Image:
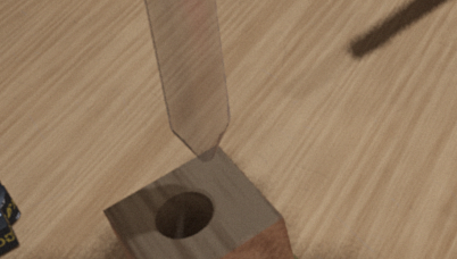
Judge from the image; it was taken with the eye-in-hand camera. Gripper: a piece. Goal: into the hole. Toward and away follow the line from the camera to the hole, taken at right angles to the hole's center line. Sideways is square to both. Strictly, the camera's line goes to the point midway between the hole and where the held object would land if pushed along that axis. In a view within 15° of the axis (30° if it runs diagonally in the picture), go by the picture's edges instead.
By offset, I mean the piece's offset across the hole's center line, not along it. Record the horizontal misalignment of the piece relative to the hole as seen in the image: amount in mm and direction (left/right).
12 mm right

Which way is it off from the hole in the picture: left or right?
Right

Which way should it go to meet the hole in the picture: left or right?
Left

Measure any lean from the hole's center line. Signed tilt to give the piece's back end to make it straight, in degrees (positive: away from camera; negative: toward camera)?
+3°

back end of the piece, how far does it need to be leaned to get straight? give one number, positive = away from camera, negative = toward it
+3°

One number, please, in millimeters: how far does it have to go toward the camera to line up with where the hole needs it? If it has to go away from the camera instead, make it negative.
+2 mm

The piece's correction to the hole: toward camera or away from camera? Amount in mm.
Toward camera, 2 mm.

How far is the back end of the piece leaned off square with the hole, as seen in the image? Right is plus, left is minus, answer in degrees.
6°

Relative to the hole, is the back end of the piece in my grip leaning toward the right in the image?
Yes
